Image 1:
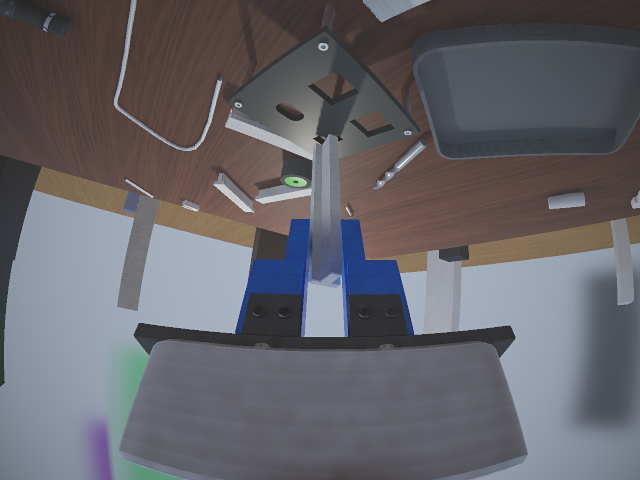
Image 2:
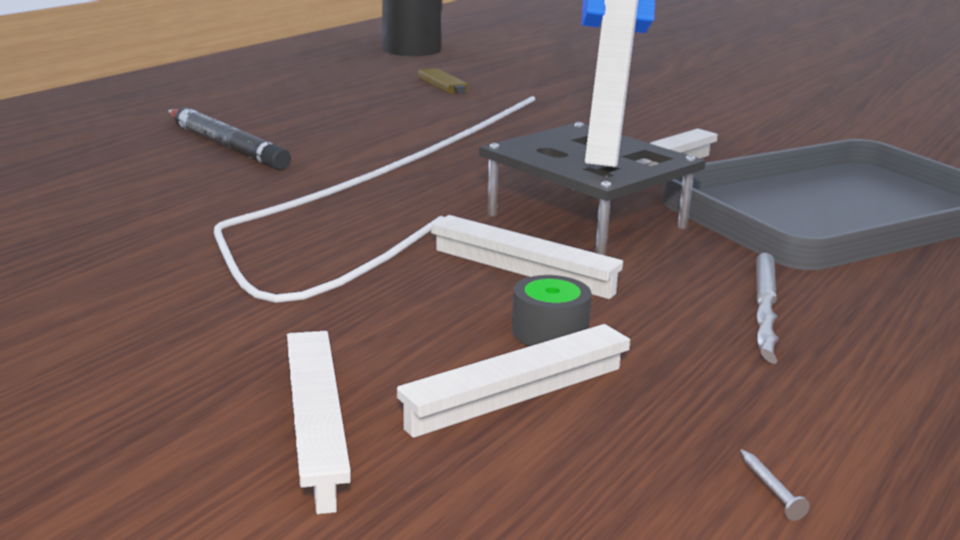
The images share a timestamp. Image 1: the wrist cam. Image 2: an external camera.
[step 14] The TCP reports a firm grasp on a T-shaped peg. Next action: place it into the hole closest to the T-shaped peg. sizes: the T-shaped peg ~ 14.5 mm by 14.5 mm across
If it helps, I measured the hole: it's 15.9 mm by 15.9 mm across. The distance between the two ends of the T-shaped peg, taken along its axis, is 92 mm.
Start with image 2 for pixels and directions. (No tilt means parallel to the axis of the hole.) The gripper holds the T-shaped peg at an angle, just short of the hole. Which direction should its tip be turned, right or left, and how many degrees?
Right, 2.6 degrees

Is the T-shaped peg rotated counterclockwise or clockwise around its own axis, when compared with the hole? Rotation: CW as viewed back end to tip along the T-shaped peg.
counterclockwise

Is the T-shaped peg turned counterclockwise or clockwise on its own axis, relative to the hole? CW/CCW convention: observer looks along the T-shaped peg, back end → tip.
counterclockwise

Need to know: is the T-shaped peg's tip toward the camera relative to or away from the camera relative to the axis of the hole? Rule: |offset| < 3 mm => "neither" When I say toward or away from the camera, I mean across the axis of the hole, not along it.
neither

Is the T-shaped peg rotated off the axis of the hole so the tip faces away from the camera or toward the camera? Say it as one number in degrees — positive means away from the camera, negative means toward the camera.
-18.0

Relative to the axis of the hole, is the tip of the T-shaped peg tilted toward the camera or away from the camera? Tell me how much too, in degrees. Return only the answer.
toward, 18.0°

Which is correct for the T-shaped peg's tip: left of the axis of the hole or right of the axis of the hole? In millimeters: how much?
left, 0.9 mm

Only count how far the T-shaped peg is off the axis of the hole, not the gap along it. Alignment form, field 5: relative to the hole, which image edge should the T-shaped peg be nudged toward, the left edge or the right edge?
Right edge

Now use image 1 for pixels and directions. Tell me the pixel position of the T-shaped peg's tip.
(328, 143)

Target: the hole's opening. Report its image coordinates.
(330, 140)

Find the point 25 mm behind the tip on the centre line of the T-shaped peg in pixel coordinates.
(328, 170)

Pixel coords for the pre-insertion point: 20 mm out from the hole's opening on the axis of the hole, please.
(327, 167)

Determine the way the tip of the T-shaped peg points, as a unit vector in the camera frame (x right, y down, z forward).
[0.01, -0.85, 0.53]

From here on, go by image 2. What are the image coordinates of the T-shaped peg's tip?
(603, 165)

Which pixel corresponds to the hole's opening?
(605, 170)

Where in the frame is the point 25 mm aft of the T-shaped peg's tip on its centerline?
(610, 112)

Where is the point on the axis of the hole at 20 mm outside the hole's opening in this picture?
(608, 129)

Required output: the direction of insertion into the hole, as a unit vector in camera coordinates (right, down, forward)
[-0.03, 0.92, 0.40]

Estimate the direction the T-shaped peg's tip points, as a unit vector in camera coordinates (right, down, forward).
[-0.11, 0.99, 0.11]

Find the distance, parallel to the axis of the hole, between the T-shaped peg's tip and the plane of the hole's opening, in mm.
2.3 mm

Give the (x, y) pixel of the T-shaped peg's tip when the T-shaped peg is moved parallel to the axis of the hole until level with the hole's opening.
(603, 169)

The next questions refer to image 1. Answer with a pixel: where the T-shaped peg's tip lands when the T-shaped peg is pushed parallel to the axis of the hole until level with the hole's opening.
(328, 140)

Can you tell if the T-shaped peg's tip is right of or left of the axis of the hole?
left

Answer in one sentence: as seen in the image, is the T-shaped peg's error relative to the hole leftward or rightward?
Its error is leftward.
